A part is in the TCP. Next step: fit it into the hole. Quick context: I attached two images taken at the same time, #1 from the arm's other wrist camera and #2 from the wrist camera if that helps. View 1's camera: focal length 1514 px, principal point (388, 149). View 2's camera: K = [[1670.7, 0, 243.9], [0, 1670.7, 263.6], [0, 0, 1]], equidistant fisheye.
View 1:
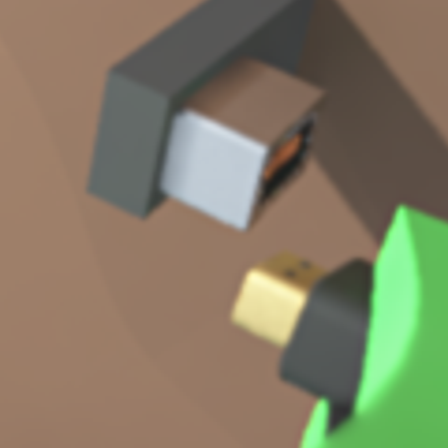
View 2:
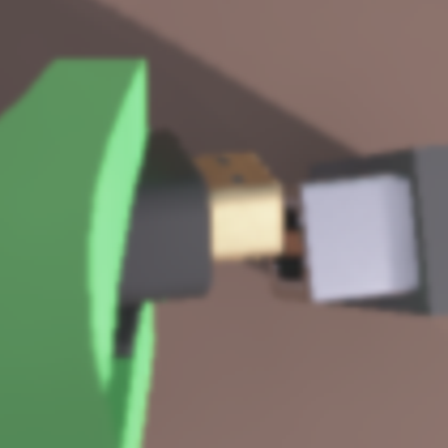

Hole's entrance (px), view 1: (286, 160)
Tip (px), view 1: (258, 284)
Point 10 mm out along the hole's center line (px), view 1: (362, 196)
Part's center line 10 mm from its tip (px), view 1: (339, 324)
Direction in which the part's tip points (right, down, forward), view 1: [-0.89, -0.41, 0.20]
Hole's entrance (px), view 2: (286, 243)
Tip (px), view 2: (266, 202)
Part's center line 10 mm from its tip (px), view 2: (162, 213)
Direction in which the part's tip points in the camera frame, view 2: [0.97, -0.11, 0.23]
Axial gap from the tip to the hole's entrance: 6 mm
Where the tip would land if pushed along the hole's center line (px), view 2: (327, 196)
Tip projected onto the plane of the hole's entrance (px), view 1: (210, 261)
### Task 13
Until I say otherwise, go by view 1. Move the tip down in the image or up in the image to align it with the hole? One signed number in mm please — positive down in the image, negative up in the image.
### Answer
-14
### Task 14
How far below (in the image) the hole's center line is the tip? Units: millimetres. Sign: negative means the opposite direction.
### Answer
+14
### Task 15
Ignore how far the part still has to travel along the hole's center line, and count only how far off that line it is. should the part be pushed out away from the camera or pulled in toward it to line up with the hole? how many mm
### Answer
pushed out away from the camera, 11 mm
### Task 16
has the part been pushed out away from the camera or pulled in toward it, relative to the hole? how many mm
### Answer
pulled in toward the camera, 11 mm
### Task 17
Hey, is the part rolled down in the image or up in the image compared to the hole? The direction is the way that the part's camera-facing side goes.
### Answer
Up
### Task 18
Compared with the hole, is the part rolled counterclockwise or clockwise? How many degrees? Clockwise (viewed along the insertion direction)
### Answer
Clockwise, 21.6°
